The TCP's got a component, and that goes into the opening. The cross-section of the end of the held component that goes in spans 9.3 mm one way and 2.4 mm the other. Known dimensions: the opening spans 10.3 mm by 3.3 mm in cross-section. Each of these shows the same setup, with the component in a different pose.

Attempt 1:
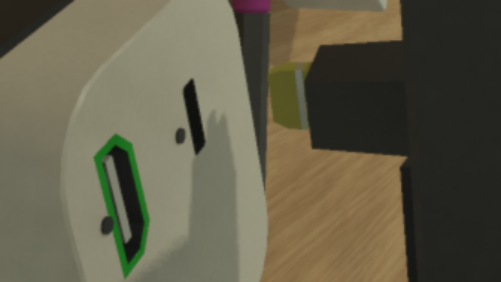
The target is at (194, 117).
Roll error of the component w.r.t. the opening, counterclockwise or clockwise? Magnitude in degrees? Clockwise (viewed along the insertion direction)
0°
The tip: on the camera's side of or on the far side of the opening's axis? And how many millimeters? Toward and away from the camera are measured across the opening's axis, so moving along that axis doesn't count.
Far side, 6.7 mm
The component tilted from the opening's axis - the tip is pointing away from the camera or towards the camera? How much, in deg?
Towards, 7°
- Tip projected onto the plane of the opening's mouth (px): (218, 92)
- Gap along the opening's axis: 7.6 mm

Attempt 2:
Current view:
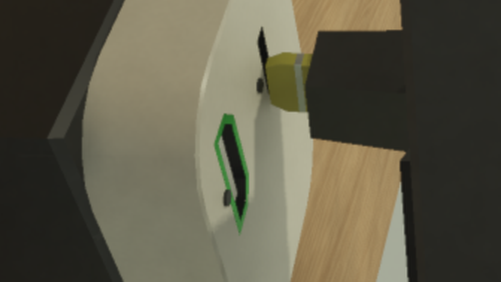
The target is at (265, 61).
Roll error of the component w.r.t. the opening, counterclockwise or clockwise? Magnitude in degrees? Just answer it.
Counterclockwise, 1°
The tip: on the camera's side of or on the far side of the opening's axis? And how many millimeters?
Far side, 1.0 mm
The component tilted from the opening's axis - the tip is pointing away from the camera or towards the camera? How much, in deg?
Towards, 2°
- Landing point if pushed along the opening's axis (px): (266, 81)
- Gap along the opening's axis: 0.4 mm

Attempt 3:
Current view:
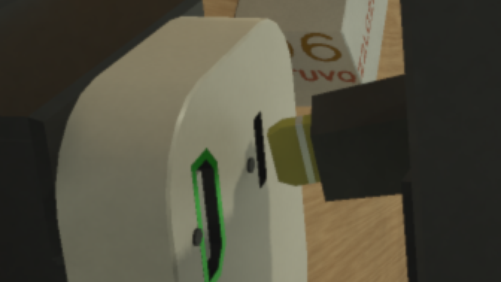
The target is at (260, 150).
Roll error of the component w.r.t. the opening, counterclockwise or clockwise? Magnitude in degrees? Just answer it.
Counterclockwise, 8°
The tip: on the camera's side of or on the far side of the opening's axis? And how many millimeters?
Camera's side, 2.2 mm
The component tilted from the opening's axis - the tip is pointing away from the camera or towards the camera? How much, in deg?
Towards, 9°
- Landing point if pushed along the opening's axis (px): (254, 154)
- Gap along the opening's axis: 2.5 mm

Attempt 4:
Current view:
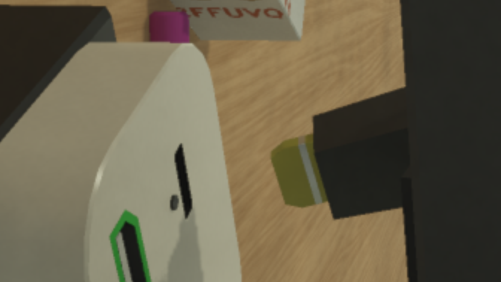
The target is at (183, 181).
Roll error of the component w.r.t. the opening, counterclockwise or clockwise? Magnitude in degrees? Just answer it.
Clockwise, 3°
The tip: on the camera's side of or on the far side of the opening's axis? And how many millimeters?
Far side, 1.6 mm
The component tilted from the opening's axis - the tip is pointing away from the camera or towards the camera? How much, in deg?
Towards, 5°
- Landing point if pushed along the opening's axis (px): (188, 177)
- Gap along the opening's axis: 11.7 mm

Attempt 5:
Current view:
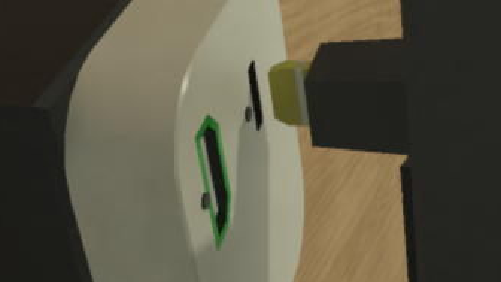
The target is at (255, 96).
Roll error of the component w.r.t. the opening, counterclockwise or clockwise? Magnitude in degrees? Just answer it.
0°
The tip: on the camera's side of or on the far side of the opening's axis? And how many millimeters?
0.0 mm
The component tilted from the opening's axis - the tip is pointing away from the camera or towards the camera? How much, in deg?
0°
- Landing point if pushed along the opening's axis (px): (255, 92)
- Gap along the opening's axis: 2.4 mm

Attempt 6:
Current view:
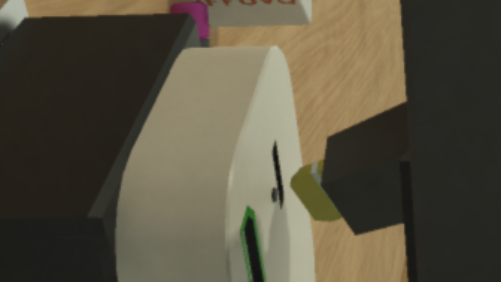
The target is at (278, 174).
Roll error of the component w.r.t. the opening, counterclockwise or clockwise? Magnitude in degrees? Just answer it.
Counterclockwise, 5°
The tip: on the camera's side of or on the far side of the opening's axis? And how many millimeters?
Far side, 2.3 mm
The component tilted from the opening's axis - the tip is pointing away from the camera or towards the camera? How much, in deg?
Away, 14°
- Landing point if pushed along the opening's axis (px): (281, 200)
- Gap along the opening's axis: 3.0 mm

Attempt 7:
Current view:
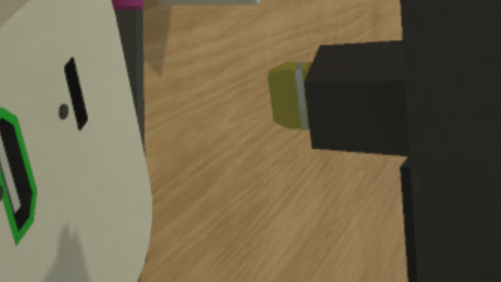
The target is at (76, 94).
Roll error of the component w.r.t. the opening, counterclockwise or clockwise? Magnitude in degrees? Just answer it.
0°
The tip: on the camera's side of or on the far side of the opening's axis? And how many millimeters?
0.0 mm
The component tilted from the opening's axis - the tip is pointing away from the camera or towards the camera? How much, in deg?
0°
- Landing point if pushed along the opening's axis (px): (76, 94)
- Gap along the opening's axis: 26.6 mm

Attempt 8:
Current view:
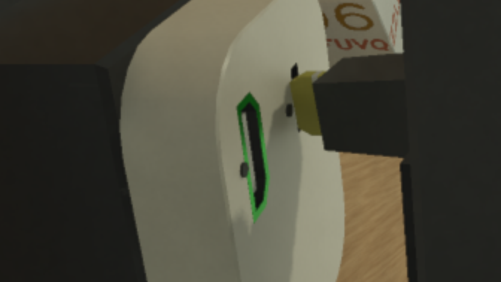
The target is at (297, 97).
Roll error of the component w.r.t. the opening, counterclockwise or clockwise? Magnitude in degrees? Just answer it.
Clockwise, 1°
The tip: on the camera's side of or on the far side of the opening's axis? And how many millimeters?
Camera's side, 2.0 mm
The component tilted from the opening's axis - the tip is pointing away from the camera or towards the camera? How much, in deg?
Away, 10°
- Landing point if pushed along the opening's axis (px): (293, 103)
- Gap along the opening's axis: 0.5 mm
